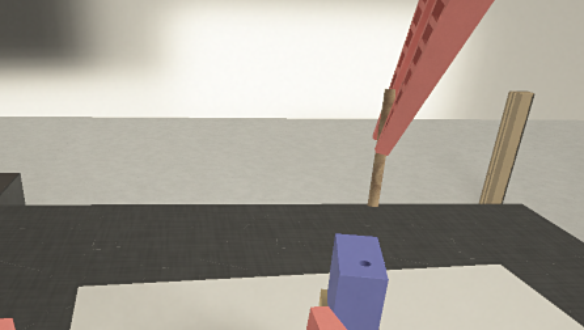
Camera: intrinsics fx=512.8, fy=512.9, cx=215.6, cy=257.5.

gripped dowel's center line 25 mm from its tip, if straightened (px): (380, 160)
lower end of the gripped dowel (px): (372, 205)
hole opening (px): (364, 263)
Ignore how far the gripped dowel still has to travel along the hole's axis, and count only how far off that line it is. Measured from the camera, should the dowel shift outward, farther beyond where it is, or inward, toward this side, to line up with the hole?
Outward
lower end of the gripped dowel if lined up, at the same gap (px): (375, 204)
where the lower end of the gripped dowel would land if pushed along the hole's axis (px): (362, 265)
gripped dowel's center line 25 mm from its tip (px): (379, 159)
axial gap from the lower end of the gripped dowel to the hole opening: 37.1 mm
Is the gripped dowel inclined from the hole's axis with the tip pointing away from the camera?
no
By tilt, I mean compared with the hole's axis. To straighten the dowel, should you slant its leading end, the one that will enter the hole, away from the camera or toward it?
away
